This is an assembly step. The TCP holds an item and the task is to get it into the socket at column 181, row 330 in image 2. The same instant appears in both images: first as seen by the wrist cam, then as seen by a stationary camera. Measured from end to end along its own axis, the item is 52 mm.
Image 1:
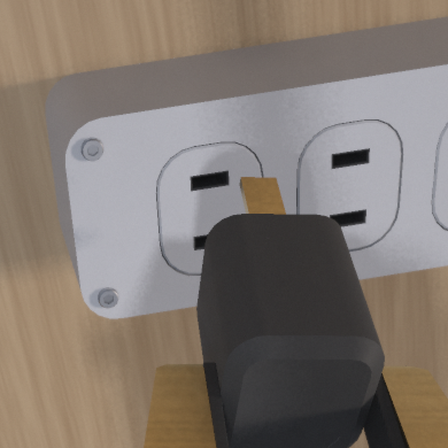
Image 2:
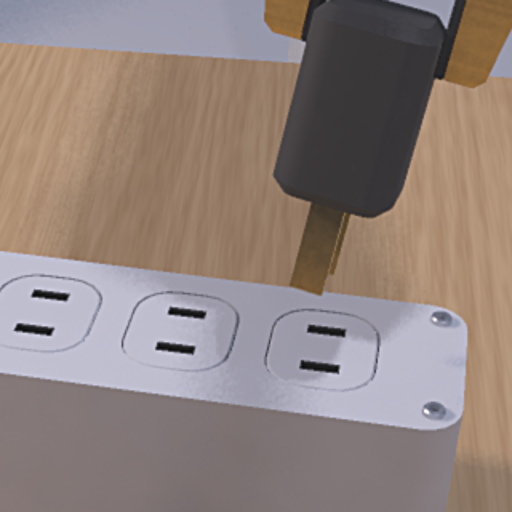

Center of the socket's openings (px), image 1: (349, 189)
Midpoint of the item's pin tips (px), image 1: (252, 210)
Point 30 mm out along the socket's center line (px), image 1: (410, 241)
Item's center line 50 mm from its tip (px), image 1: (296, 400)
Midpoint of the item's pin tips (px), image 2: (312, 280)
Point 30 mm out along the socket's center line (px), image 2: (185, 201)
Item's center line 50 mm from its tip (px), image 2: (382, 21)
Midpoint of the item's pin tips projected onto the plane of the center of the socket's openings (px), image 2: (304, 365)
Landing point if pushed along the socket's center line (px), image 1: (224, 178)
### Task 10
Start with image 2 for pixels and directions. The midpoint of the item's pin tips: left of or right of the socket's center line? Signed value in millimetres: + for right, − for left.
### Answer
+25
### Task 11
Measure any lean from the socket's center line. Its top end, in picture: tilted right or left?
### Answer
right
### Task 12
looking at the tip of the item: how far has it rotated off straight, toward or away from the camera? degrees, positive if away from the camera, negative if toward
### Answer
-12°
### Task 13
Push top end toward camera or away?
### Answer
toward
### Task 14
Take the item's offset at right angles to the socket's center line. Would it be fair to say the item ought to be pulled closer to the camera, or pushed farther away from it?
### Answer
pushed
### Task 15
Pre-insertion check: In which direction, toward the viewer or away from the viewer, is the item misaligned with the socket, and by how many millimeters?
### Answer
Toward the viewer, 9 mm
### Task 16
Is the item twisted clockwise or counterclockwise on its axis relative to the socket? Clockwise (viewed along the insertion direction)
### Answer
Clockwise
